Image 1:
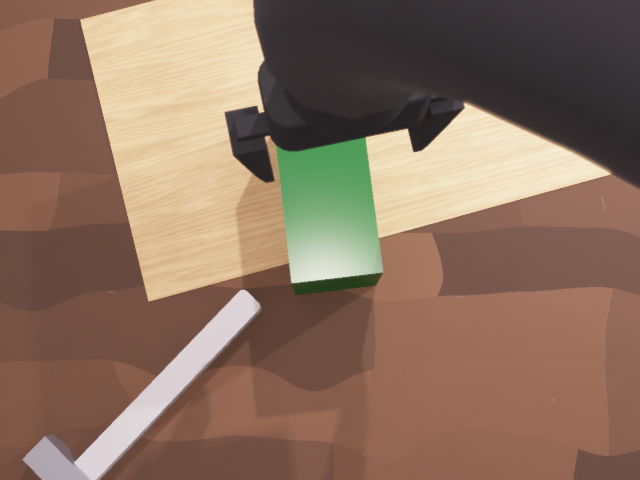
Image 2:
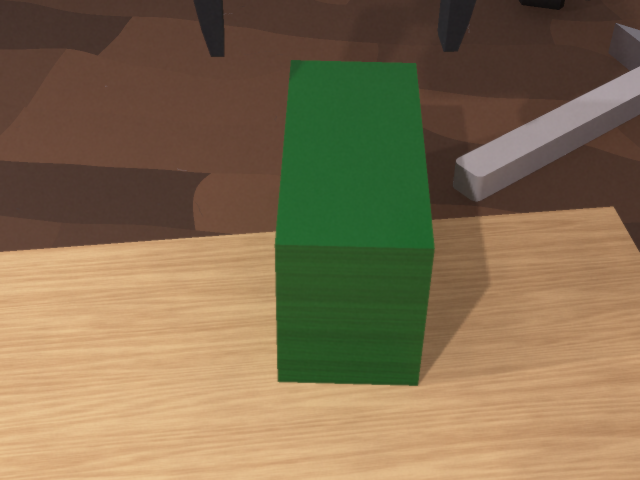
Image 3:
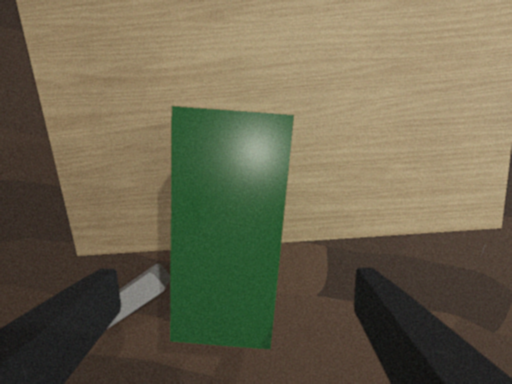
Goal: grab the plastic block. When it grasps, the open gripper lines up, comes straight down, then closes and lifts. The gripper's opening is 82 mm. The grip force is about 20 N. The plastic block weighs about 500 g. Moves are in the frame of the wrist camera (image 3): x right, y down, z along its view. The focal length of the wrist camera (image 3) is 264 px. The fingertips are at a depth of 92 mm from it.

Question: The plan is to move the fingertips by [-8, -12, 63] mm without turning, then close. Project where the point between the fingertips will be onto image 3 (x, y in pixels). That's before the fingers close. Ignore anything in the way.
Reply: [230, 228]

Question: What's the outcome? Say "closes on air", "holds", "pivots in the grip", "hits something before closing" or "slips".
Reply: holds

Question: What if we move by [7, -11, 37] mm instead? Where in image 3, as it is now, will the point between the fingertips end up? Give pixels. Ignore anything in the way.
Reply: [254, 237]
